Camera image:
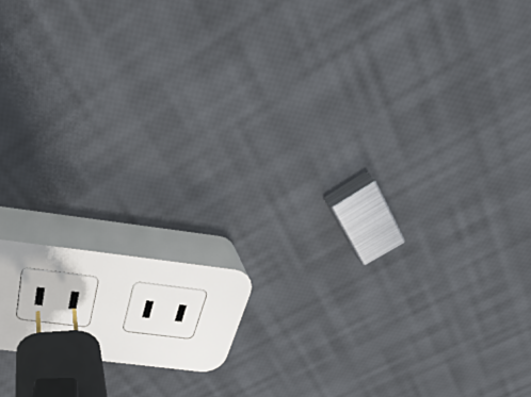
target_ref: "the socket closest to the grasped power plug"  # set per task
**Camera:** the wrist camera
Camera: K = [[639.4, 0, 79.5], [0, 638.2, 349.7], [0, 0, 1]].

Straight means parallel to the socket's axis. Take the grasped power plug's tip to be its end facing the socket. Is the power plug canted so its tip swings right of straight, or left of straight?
Left

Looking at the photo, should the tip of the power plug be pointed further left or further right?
It should be pointed further right.

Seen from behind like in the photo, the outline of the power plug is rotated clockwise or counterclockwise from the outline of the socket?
counterclockwise

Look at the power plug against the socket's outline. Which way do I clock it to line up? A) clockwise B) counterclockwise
A

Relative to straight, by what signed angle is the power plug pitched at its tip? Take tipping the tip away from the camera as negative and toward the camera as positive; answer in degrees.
+4°

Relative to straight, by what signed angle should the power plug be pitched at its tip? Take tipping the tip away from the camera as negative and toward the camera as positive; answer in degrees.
-4°

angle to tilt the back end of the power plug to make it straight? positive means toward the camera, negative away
+4°
